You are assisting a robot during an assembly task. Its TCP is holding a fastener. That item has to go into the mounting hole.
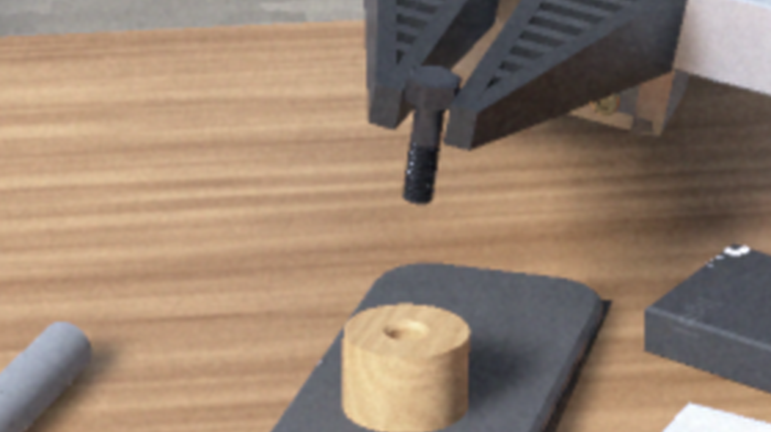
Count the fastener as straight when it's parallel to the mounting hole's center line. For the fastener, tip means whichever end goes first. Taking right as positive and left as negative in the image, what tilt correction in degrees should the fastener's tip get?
7°

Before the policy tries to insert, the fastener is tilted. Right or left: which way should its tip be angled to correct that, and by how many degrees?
Right, 7 degrees

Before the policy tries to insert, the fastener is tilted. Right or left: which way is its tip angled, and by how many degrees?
Left, 7 degrees

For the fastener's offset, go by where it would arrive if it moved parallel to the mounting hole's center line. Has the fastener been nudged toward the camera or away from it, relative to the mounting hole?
Away from it

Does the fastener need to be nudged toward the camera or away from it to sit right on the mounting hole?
Toward it

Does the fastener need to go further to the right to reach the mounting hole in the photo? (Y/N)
N

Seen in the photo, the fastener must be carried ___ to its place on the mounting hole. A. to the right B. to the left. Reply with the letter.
B

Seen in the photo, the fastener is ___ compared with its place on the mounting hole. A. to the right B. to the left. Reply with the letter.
A
